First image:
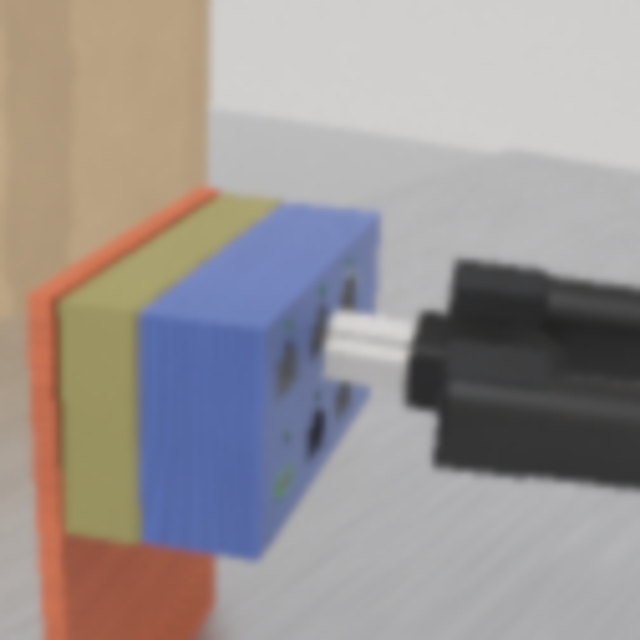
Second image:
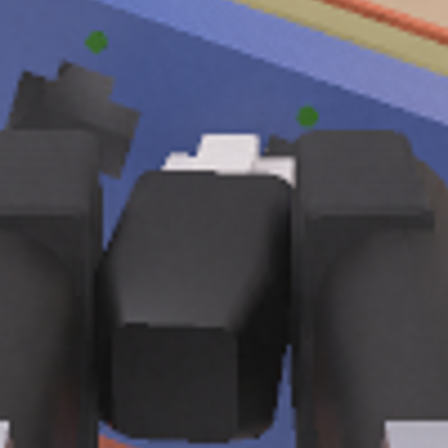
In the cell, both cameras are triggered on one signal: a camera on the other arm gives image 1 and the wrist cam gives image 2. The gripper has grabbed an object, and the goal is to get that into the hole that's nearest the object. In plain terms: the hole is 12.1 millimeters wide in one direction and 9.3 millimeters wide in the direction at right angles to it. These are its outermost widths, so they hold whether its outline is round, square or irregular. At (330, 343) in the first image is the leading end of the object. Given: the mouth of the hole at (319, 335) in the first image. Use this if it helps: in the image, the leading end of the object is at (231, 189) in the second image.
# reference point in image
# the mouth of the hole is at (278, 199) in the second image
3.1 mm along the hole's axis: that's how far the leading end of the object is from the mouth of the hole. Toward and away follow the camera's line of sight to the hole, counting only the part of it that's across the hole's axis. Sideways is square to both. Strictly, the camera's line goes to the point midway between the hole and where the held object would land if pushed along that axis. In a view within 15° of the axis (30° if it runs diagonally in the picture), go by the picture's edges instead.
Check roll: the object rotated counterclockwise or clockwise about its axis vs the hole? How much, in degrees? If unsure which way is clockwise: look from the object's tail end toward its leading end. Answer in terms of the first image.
17° counterclockwise
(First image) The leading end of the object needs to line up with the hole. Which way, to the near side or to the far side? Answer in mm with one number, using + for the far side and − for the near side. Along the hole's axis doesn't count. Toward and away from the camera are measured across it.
4.2
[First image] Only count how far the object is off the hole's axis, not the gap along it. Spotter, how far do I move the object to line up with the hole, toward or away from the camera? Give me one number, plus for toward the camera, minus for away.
-4.2 mm
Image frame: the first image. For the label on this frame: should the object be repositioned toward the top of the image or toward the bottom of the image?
Top
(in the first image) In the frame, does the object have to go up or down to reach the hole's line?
It has to go up in the frame.
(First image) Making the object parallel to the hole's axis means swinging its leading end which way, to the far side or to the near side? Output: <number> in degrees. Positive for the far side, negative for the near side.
4
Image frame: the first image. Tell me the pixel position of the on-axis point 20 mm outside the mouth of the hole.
(426, 348)
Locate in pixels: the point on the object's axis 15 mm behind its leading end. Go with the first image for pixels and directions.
(411, 357)
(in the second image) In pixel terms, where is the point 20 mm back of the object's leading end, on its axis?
(208, 269)
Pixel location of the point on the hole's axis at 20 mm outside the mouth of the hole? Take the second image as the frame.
(253, 260)
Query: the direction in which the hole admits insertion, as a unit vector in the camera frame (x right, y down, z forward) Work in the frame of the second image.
[0.15, -0.30, 0.94]
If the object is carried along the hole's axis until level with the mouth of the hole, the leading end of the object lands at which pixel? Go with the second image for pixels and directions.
(235, 181)
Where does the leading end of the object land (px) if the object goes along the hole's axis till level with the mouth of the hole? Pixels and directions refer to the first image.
(313, 341)
